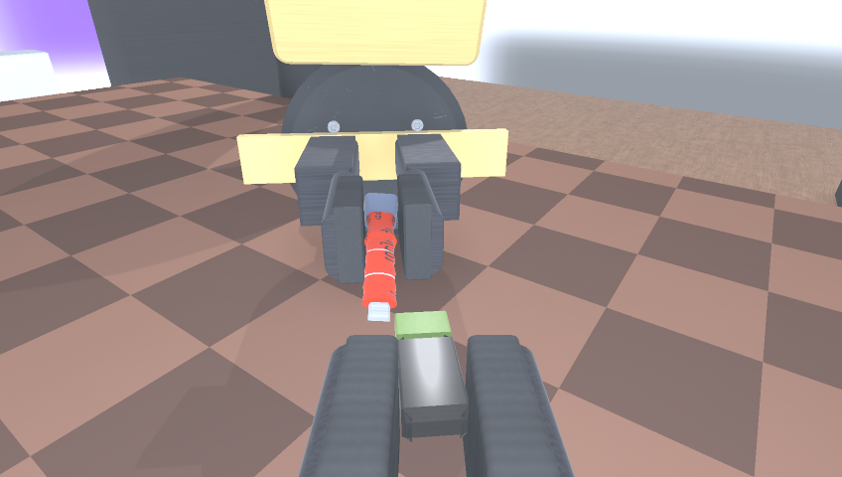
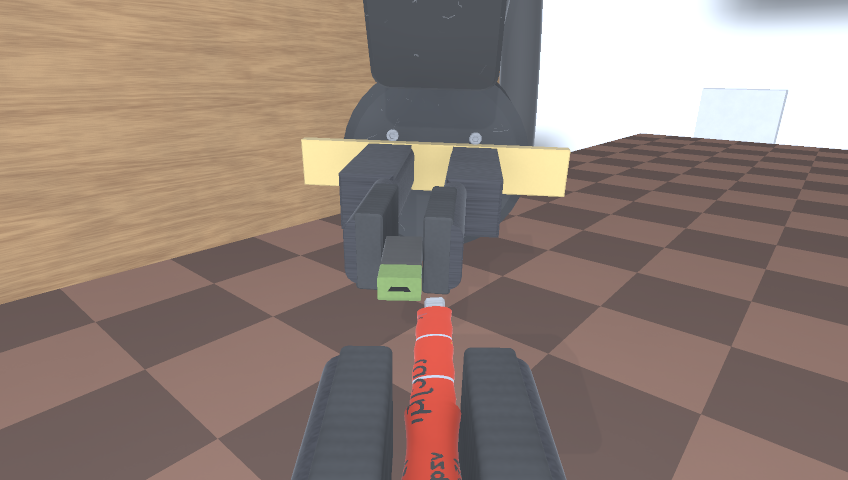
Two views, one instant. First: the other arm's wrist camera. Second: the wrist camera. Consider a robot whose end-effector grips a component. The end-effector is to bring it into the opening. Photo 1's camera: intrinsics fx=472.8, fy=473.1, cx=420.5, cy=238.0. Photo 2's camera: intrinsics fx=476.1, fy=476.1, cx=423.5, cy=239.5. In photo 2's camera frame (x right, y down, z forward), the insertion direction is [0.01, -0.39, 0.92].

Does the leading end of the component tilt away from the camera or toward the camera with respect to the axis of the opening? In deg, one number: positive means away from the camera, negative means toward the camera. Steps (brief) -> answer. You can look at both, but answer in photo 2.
Leading end at [434, 298]
30 mm back along its center line: [432, 399]
If it were straight, that would be at [436, 401]
The difference has a component of 1.9 px toward the camera
At about 5.37 px/mm, that's 1.9 / 5.37 = 0.4 mm
Its tail end leans asin(0.4 / 30) = 1° that way, so its leading end points away from the camera
Final answer: 1
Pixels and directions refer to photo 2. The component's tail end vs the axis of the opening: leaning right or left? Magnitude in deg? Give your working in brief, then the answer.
Leading end at [434, 298]
30 mm back along its center line: [432, 399]
If it were straight, that would be at [436, 401]
The difference has a component of 4.0 px left
At about 6.78 px/mm, that's 4.0 / 6.78 = 0.6 mm
Its tail end leans asin(0.6 / 30) = 1° that way, so its leading end points right
Final answer: Left, 1 deg
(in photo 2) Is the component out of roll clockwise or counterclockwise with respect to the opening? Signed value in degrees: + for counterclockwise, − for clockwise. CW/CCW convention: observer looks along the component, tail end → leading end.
6
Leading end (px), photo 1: [379, 319]
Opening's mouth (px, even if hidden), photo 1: [420, 324]
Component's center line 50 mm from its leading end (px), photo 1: [380, 215]
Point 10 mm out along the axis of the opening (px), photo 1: [416, 295]
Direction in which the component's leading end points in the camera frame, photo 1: [0.07, 0.43, -0.90]
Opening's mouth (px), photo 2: [399, 289]
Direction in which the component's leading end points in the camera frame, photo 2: [0.03, -0.38, 0.93]
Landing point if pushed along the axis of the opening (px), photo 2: [434, 291]
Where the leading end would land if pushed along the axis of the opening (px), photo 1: [379, 328]
